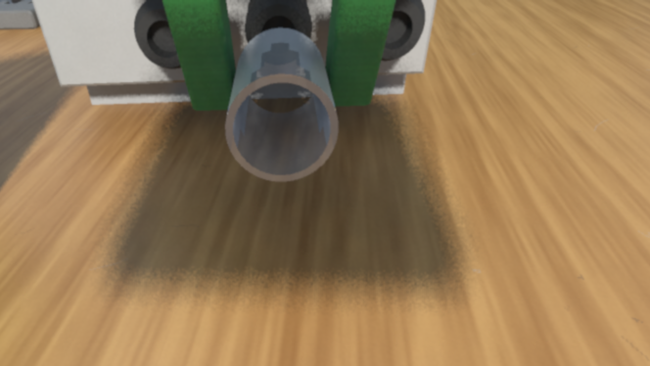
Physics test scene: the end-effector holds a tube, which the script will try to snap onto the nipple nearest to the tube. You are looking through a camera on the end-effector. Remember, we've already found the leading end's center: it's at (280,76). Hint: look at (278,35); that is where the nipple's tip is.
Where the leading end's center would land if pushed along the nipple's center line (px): (279,59)
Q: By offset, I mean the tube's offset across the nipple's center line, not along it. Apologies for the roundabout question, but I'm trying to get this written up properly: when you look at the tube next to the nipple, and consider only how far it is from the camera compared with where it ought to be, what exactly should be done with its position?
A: Move it closer to the camera
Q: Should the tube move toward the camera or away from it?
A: toward
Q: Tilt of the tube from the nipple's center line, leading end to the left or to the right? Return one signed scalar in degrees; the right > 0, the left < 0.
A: +1
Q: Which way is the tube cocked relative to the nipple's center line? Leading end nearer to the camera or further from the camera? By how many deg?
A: 0°
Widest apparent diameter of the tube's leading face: 91 px
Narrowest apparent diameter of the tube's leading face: 88 px
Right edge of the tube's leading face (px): (324,73)
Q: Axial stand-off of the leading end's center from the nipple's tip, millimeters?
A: Unclear from nearly end-on: probably 10 to 22 mm. A look from the side would help.
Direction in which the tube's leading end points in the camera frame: [0.01, -0.66, 0.76]
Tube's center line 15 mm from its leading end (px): (281,102)
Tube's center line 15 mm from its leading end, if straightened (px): (281,102)
